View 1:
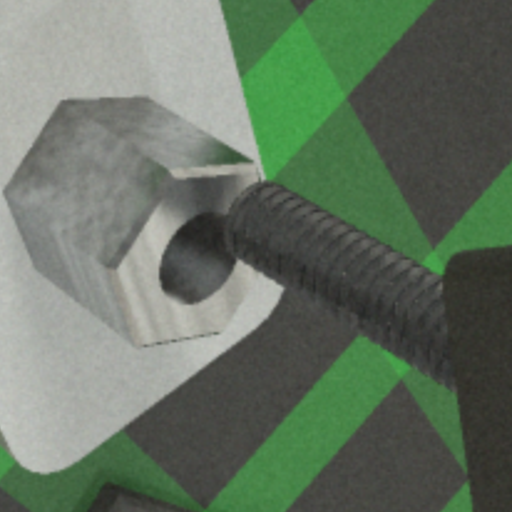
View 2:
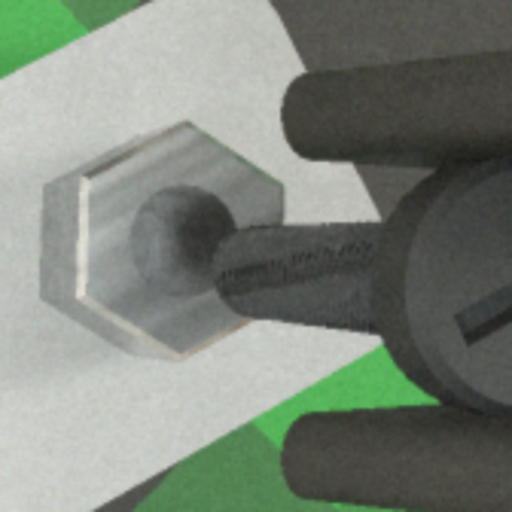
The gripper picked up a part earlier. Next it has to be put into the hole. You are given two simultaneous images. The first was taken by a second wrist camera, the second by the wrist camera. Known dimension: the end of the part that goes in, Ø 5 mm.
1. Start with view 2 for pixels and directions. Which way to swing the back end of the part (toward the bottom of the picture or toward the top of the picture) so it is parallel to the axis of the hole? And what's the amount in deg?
1 degree up
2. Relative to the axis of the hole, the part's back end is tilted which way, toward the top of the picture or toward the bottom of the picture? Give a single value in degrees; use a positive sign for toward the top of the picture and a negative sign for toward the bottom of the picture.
-1
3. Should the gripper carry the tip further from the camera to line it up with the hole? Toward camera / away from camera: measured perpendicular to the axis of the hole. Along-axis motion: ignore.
No
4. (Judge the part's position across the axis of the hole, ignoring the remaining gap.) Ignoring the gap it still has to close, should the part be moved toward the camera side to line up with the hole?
Yes
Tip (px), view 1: (254, 218)
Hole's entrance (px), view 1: (200, 258)
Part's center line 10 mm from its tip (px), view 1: (374, 290)
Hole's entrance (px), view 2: (184, 241)
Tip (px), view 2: (255, 271)
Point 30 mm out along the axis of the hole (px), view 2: (389, 221)
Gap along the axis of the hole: 2.1 mm
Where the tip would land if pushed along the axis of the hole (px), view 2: (243, 271)
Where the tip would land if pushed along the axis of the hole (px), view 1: (230, 203)
